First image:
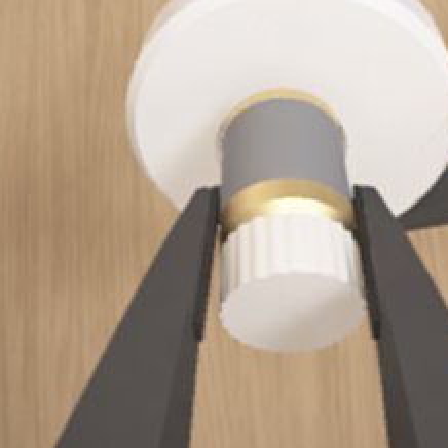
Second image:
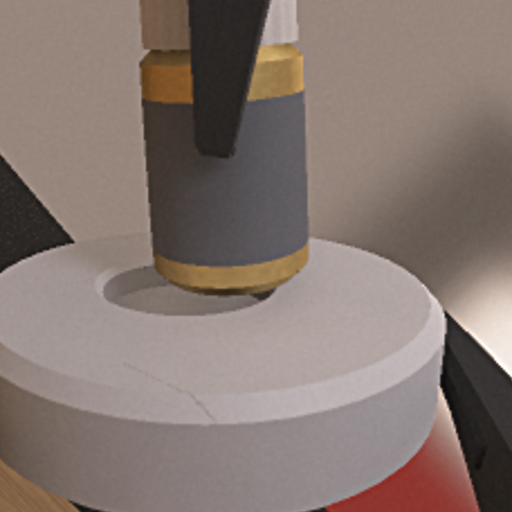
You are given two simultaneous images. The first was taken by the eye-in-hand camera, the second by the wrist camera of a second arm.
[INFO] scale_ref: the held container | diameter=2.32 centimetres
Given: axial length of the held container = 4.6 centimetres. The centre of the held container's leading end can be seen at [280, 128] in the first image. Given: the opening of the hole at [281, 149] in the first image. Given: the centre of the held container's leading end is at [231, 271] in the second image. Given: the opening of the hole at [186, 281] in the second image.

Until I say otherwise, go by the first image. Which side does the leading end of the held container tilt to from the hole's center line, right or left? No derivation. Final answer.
left
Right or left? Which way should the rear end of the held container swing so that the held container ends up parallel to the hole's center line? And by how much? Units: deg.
left, 2.3°
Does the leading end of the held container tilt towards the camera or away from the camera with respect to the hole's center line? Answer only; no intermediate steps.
towards
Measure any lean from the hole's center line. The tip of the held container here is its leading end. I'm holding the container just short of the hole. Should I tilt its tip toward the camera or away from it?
Away from the camera.
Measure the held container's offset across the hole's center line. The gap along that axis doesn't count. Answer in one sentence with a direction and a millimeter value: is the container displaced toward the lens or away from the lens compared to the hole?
It is displaced 7.0 mm toward the lens.
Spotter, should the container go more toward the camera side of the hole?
No
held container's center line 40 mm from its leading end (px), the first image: [291, 284]
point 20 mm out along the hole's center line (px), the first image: [281, 214]
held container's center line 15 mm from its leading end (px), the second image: [226, 174]
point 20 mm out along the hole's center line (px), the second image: [185, 152]
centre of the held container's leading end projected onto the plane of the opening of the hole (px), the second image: [231, 284]
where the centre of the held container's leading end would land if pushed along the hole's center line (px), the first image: [280, 122]
